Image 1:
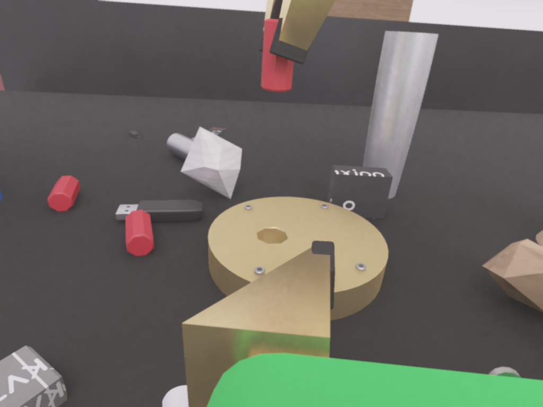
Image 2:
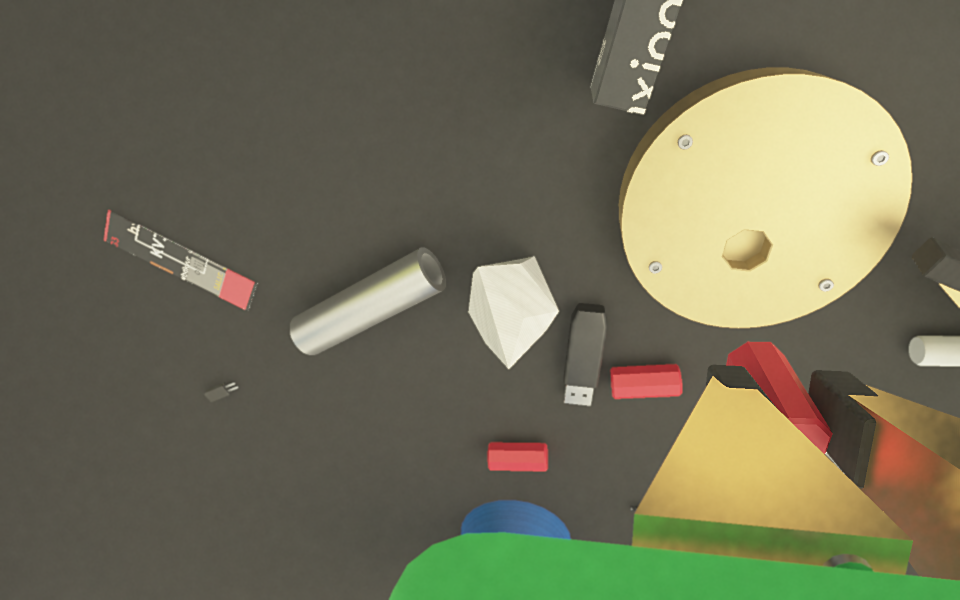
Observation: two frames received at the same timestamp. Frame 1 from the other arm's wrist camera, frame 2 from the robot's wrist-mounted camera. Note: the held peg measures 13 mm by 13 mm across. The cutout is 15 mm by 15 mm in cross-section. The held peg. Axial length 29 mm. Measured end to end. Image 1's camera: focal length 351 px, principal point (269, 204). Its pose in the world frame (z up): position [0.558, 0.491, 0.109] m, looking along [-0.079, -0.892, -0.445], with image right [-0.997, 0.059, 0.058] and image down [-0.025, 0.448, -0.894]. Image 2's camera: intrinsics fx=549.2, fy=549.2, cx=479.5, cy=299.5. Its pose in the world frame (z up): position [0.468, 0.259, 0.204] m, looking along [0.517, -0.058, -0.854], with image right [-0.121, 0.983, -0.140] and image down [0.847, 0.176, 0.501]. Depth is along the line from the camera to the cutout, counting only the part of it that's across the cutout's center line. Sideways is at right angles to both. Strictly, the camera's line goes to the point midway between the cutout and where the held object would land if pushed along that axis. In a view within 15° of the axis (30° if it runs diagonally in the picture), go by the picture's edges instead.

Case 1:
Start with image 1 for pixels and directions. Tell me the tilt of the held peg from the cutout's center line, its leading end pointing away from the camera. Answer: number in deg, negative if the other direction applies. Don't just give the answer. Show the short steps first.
If it were straight, the held peg would be seen about 82° from end-on
It's seen about 80° from end-on
Its rear end leans 82 - 80 = 2° towards the camera, so its leading end points away from the camera
=> 2
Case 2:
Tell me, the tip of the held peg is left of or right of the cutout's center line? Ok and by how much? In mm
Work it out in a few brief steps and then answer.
Leading end at (275, 89), cutout at (272, 235)
Gap along the axis ≈ 69.1 mm
Pushed straight in, it lands at (267, 219)
Its miss has a component of 5.6 px left
Scale that way ≈ 1.88 px/mm
Offset = 5.6 / 1.88 = 3.0 mm
=> Left, 3.0 mm
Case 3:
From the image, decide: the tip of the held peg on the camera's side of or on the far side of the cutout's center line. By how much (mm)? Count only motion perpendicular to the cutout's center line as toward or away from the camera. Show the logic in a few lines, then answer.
Image 1: leading end at (275, 89), cutout at (272, 235)
Image 2: leading end at (752, 361), cutout at (747, 250)
Let g be the gap along the axis, d the offset away from image 1's camera, and s the offset to the right in image 1
s ≈ -3.0 mm
In image 1 it looks 67.7 mm out along the axis: 0.85 g + 0.52 d + 0.01 s = 67.7
In image 2 it looks 24.6 mm out along the axis: 0.5 g - 0.68 d - 0.53 s = 24.6
Solving: g = 69.2 mm, d = 17.1 mm
=> Far side, 17.1 mm
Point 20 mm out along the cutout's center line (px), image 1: (274, 199)
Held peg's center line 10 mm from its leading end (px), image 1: (277, 66)
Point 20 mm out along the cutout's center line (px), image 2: (764, 277)
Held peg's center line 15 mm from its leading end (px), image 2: (774, 401)
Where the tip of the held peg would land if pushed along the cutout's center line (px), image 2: (697, 246)
